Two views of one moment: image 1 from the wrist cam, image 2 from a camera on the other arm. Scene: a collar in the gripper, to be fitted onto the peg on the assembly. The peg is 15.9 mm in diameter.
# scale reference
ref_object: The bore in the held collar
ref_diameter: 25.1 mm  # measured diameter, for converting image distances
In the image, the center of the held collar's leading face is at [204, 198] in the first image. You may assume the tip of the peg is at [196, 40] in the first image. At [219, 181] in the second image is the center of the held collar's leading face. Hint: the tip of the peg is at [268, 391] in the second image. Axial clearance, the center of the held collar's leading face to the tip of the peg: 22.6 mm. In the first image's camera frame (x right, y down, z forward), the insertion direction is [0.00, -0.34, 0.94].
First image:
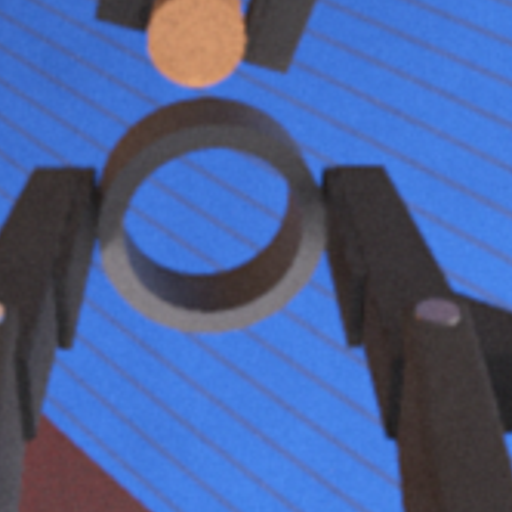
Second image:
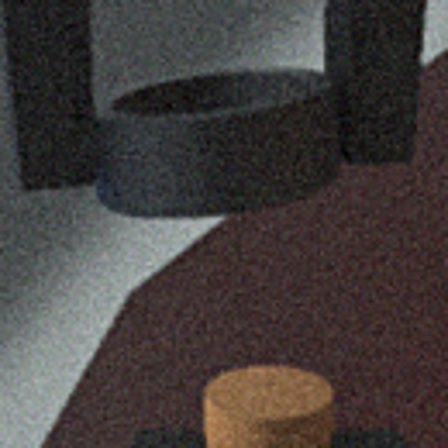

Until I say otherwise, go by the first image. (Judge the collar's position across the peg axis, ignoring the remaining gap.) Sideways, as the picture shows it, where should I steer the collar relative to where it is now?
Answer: Further left
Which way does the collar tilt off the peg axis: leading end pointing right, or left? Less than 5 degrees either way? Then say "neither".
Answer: left
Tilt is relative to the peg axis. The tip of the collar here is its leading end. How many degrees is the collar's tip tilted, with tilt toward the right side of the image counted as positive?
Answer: -6°
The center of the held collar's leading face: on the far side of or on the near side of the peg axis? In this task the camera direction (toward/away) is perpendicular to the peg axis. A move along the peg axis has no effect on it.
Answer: far side
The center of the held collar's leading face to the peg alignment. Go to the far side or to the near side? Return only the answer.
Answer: near side
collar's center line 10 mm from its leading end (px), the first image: [212, 227]
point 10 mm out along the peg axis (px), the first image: [195, 58]
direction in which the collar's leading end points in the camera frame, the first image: [-0.11, -0.33, 0.94]
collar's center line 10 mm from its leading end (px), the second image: [210, 107]
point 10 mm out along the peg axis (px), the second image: [268, 315]
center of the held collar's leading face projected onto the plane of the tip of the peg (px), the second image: [221, 341]
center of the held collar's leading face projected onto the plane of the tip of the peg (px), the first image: [204, 142]
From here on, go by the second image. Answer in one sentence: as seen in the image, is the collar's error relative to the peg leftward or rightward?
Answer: Its error is leftward.
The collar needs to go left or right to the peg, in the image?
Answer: Right
